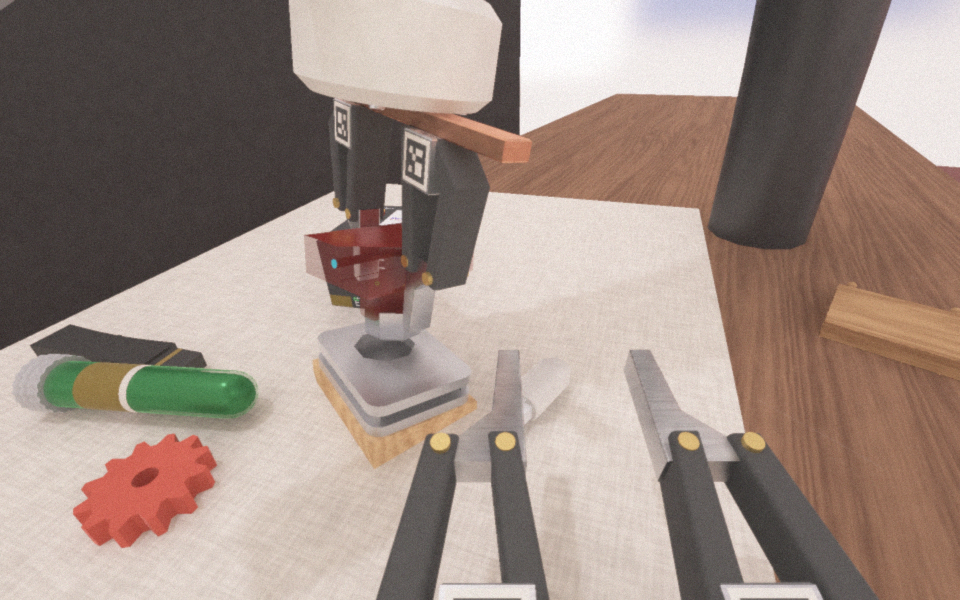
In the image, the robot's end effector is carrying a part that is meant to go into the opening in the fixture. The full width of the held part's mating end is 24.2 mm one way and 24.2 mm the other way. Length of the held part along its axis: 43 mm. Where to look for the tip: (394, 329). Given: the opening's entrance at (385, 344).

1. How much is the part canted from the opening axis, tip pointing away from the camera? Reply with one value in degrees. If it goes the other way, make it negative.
-4.5
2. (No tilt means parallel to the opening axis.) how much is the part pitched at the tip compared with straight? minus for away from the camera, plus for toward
+4.5°
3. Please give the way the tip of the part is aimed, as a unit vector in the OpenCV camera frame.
[-0.08, 0.94, 0.34]
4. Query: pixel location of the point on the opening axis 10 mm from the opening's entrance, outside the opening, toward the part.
(385, 325)
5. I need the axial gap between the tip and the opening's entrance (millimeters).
7
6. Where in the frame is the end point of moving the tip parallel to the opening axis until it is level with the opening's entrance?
(393, 342)
